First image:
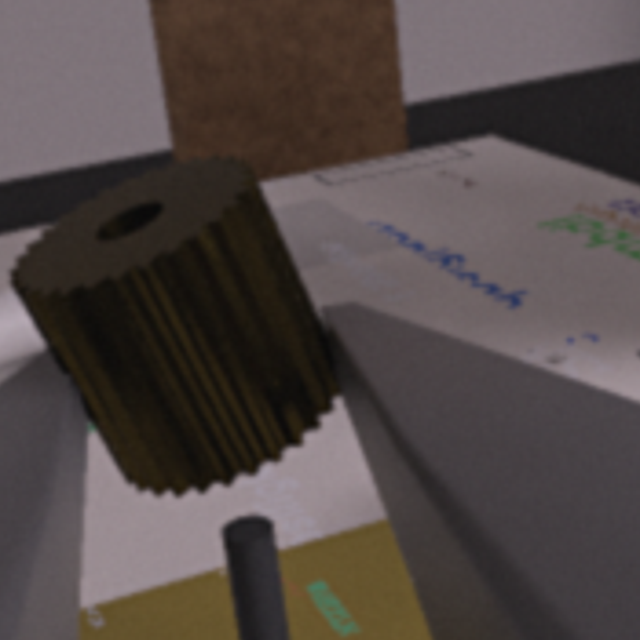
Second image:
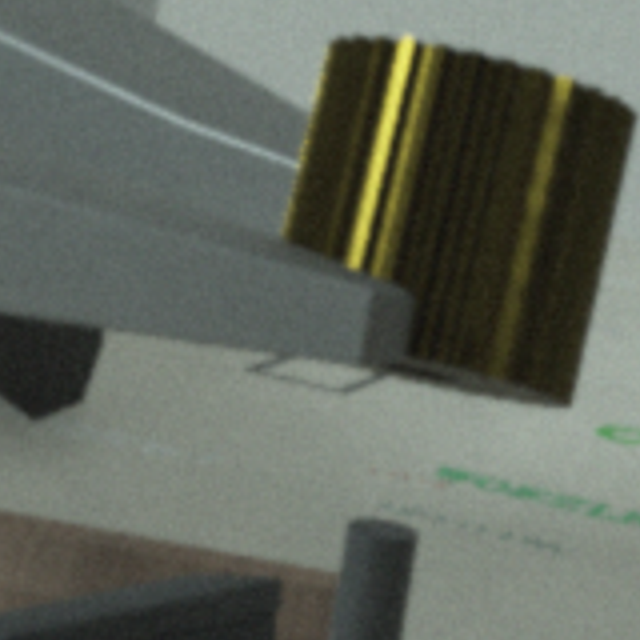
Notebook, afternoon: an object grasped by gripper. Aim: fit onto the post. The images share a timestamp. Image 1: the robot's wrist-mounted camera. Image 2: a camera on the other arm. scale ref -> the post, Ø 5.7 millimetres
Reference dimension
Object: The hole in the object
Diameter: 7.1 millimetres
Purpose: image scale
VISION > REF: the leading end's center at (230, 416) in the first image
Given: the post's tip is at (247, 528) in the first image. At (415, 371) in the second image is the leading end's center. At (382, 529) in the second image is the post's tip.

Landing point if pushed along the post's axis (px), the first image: (246, 525)
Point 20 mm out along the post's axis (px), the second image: (421, 282)
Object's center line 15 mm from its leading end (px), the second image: (458, 185)

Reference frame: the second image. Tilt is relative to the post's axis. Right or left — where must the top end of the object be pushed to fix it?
It must be pushed to the left.

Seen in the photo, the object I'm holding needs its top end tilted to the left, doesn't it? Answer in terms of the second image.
Yes
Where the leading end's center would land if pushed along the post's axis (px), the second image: (389, 531)

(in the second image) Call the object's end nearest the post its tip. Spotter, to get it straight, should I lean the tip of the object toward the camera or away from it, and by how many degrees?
Away from the camera, 16°
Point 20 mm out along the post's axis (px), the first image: (221, 356)

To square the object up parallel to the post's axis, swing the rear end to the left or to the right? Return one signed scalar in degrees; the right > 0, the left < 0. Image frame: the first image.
16
